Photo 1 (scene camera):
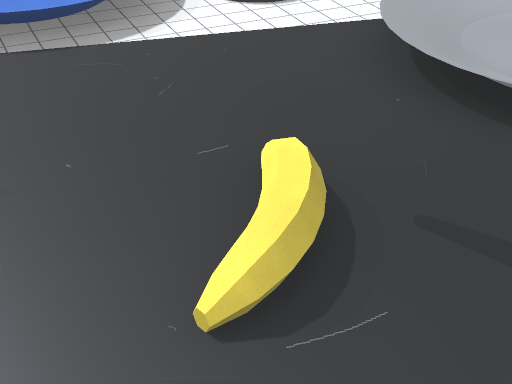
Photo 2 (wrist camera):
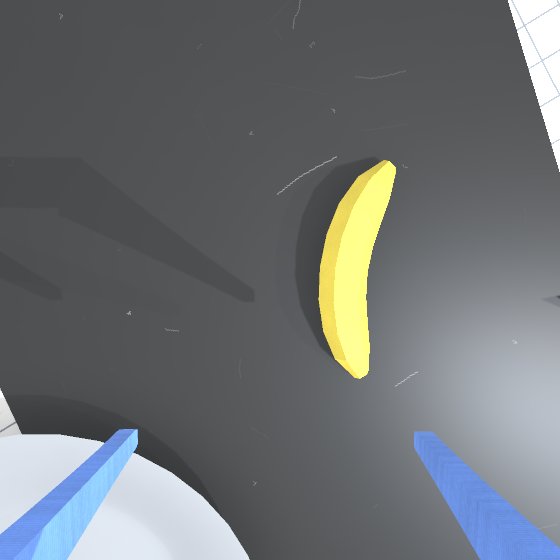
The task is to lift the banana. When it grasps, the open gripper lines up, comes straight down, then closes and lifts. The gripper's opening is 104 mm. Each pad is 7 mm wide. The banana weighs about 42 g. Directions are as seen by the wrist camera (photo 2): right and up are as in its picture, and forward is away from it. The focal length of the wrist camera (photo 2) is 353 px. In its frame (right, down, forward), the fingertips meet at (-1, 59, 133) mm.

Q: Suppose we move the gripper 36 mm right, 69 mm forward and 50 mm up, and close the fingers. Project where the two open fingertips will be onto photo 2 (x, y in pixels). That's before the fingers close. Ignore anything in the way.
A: (250, 295) and (431, 297)

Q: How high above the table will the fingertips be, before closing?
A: 9 mm

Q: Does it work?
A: Yes

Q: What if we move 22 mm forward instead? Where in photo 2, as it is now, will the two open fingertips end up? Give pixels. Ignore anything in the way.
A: (157, 414) and (395, 416)

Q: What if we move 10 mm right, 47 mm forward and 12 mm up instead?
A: (194, 372) and (398, 374)

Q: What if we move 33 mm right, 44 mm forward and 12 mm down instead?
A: (238, 422) and (446, 423)

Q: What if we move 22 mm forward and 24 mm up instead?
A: (158, 359) and (394, 361)

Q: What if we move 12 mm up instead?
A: (138, 405) and (414, 407)

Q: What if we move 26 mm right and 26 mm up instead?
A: (208, 366) and (484, 369)

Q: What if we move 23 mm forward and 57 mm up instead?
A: (158, 282) and (394, 285)
